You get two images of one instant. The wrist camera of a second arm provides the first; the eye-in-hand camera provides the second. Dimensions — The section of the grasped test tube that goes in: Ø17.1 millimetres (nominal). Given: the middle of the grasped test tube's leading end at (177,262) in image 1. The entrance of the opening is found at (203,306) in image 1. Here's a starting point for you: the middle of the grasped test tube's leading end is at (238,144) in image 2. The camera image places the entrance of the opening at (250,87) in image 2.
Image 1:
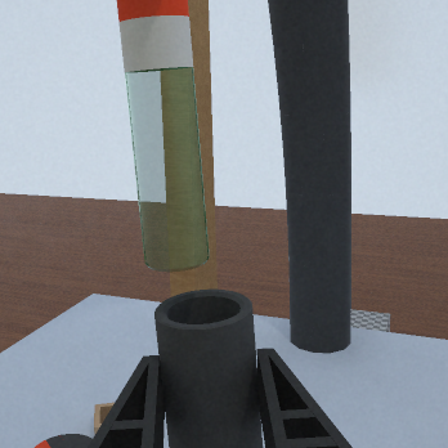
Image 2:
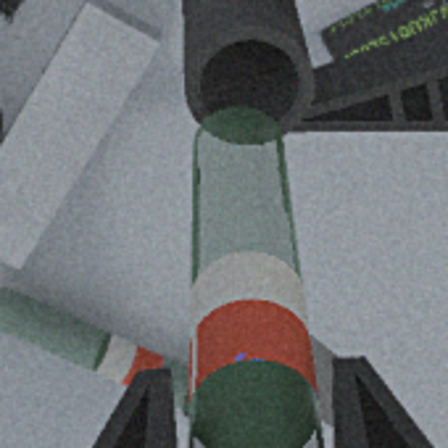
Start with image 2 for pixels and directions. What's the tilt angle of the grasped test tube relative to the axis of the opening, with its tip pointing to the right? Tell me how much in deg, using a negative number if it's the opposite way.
1.4
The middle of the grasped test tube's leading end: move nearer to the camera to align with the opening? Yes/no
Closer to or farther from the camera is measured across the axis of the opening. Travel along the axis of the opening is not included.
Yes
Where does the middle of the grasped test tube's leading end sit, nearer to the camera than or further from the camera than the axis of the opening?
Further
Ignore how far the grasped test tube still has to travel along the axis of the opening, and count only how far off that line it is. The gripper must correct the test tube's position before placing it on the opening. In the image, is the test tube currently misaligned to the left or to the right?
To the left
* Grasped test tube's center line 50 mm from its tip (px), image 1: (158,69)
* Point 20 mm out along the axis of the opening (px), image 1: (196,233)
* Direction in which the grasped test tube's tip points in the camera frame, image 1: [0.09, 0.98, 0.18]
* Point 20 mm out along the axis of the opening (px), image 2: (256,134)
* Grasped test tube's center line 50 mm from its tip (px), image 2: (247,301)
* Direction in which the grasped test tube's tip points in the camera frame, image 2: [-0.03, -0.38, 0.93]
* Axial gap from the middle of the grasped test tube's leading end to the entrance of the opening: 11.2 mm
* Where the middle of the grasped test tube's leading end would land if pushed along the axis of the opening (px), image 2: (235,118)
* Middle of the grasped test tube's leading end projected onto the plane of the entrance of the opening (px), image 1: (181,302)
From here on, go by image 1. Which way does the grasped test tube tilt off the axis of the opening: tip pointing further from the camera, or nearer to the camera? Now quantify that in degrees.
Nearer, 1.4 deg
